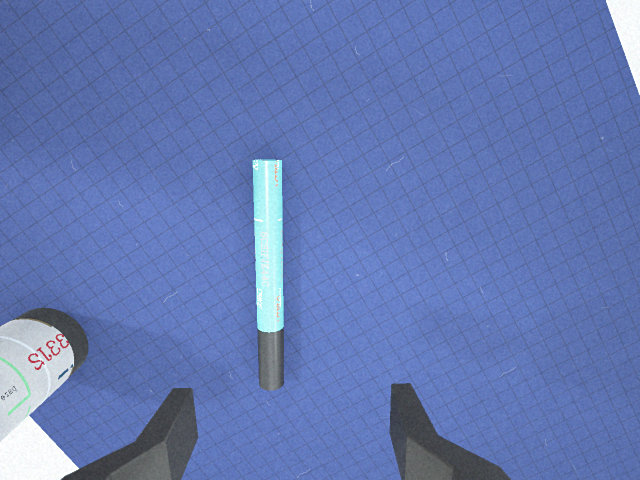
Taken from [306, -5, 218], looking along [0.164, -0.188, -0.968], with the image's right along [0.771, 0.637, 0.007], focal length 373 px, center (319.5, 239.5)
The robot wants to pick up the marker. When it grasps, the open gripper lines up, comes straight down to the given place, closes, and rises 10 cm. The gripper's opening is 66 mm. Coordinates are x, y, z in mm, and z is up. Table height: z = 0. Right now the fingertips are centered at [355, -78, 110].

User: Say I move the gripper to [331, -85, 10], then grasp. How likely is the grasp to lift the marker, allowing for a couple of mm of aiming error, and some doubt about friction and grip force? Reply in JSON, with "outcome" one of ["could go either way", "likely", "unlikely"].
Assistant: {"outcome": "could go either way"}

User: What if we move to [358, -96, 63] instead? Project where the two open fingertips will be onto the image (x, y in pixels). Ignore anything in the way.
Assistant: [208, 373] and [348, 370]

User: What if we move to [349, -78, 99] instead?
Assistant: [191, 384] and [372, 380]

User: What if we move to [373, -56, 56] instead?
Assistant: [288, 324] and [426, 321]

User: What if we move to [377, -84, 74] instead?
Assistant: [253, 392] and [402, 389]
